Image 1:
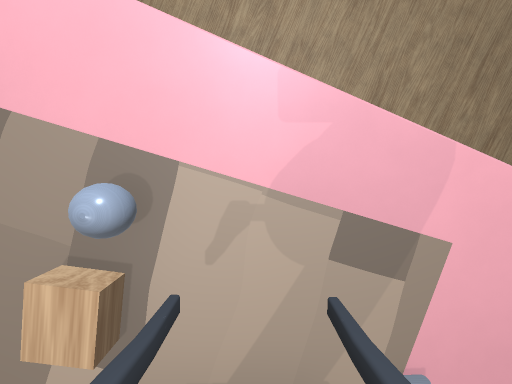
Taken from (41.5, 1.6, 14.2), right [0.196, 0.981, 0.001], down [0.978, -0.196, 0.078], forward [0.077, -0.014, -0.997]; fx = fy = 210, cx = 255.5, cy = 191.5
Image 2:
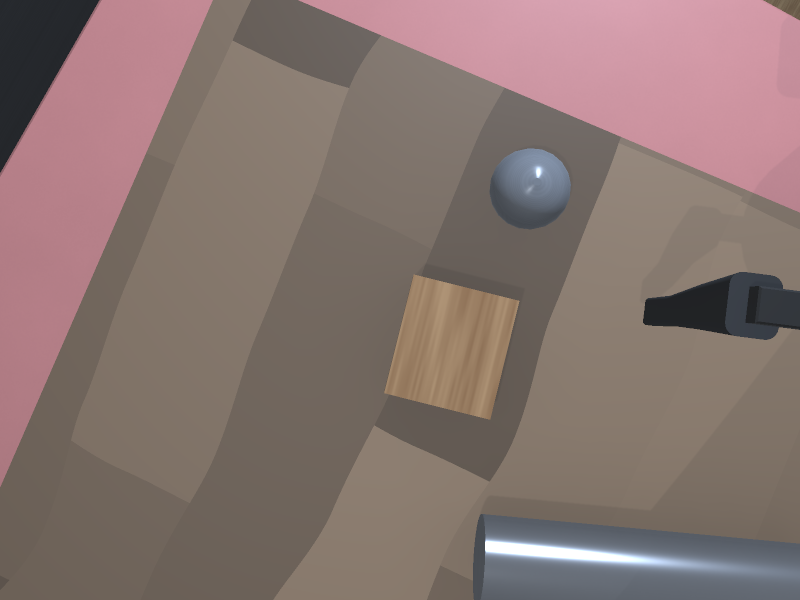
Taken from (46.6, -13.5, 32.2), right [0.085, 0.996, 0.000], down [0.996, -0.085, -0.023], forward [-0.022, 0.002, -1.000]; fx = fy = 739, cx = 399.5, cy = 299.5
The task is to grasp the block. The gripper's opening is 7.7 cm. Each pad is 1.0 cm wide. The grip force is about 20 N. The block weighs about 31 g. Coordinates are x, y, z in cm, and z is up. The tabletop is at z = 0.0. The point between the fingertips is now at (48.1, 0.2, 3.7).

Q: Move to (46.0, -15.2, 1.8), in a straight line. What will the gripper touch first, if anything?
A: The block

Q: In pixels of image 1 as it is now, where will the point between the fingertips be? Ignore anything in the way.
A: (2, 302)

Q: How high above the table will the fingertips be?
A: 1.8 cm

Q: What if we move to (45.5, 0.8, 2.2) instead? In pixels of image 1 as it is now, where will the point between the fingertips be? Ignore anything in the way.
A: (256, 245)

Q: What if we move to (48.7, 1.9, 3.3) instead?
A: (287, 305)

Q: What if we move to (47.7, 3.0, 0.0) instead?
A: (292, 260)
